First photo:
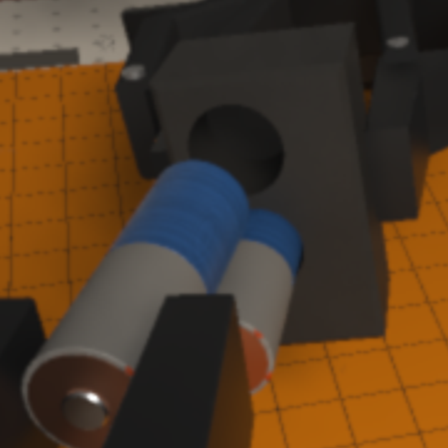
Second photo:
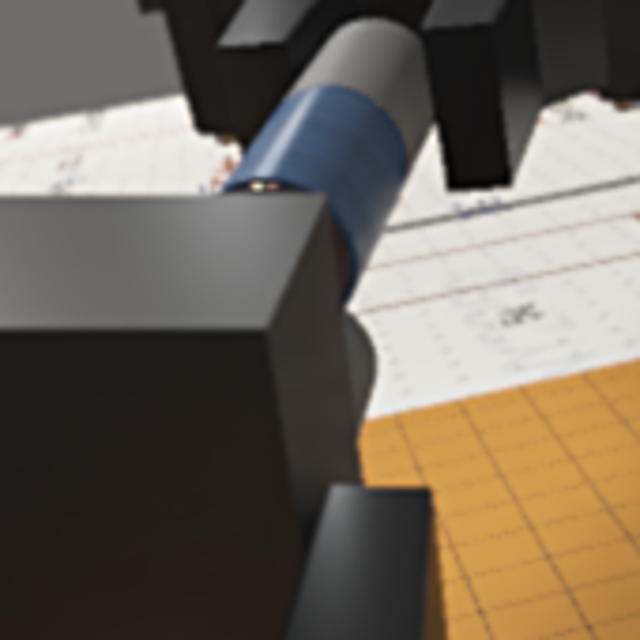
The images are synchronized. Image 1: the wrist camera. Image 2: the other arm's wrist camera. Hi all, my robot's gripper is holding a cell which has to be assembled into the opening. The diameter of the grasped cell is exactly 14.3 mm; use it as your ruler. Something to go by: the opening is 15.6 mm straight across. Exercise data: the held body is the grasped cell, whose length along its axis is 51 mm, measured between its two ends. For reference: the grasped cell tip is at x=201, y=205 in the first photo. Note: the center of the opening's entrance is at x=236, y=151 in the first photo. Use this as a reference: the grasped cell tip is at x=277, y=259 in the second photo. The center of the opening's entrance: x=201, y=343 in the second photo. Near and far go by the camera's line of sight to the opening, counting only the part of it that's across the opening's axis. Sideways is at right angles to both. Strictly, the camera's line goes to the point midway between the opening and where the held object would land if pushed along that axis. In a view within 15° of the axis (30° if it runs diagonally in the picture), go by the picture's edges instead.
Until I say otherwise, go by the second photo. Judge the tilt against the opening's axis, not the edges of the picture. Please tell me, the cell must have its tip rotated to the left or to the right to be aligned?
To the right.
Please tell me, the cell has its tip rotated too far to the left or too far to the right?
Too far to the left.
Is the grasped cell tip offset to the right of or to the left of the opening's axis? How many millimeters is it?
2.4 mm right
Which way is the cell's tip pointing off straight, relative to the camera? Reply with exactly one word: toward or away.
away
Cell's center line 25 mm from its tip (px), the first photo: x=154, y=289
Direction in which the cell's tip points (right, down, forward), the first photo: [0.06, -0.58, 0.81]
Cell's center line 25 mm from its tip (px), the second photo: x=336, y=161
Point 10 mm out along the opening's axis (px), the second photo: x=229, y=290
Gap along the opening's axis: 18.4 mm
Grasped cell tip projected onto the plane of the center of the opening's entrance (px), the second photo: x=232, y=352
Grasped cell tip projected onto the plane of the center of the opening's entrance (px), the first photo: x=223, y=157
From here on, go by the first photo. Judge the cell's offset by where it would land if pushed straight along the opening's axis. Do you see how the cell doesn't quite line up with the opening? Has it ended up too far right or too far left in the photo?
It's ended up too far left.
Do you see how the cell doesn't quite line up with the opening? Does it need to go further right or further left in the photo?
It needs to go further right.
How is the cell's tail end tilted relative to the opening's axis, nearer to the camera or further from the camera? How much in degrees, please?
1° further
